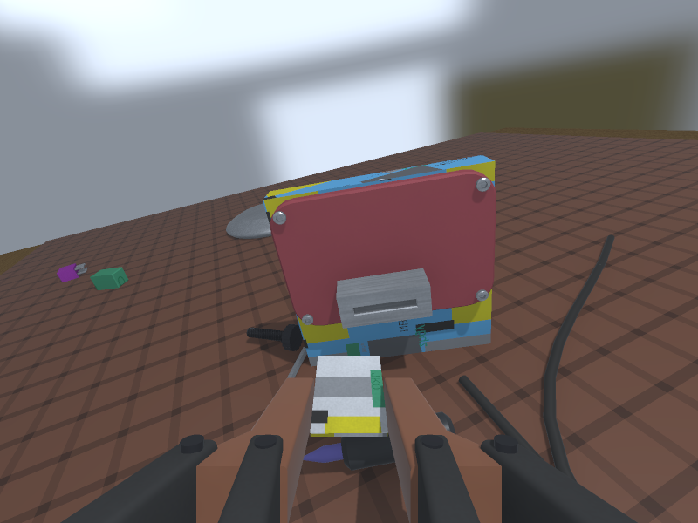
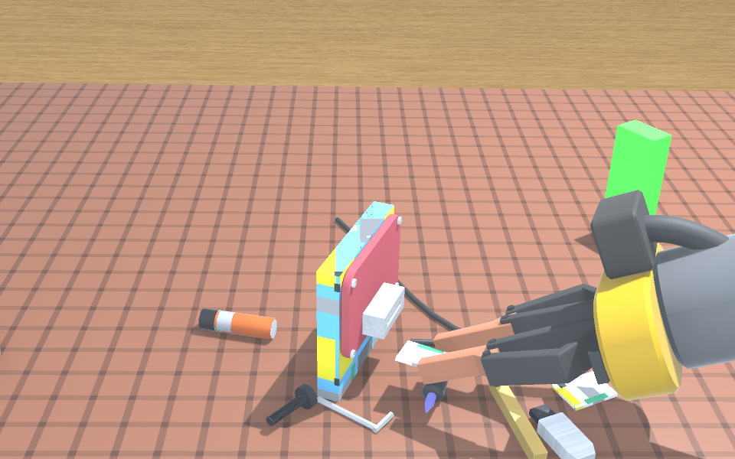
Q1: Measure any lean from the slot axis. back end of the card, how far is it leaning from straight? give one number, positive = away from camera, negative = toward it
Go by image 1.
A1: +3.8°
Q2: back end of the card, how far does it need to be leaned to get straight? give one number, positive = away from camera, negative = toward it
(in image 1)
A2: -3.8°
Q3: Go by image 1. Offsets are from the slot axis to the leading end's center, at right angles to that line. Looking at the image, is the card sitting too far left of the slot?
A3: Yes
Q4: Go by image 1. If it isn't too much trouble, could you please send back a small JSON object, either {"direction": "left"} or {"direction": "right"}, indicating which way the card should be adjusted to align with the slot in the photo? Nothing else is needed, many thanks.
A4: {"direction": "right"}
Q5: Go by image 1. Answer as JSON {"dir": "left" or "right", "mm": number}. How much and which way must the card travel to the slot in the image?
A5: {"dir": "right", "mm": 15.7}
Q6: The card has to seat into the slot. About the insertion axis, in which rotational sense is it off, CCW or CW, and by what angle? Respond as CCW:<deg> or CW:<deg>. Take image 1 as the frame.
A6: CW:9.6
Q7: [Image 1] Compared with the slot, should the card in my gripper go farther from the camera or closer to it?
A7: It should go closer to the camera.
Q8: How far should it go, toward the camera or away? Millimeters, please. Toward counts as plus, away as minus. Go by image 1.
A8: +14.7 mm
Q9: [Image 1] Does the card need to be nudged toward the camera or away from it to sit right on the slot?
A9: Toward it
